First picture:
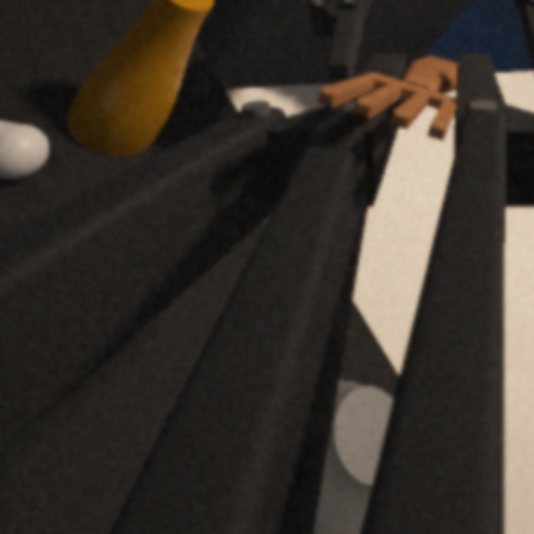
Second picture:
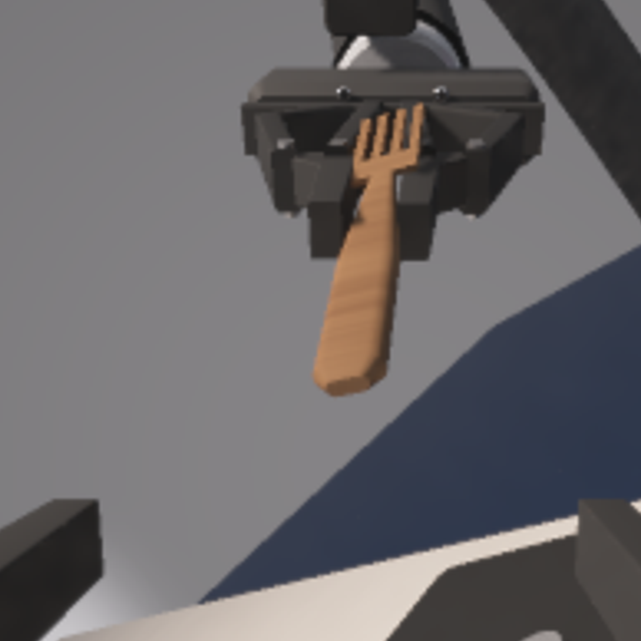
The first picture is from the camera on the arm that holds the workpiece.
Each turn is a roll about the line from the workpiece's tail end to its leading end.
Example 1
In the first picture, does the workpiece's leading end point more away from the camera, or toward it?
Away

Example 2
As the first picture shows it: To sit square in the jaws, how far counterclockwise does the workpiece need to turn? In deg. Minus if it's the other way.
17

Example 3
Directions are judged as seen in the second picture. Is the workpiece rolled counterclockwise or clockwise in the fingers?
Counterclockwise

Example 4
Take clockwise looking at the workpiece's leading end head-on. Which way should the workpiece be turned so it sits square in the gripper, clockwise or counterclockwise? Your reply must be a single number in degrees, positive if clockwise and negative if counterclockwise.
17
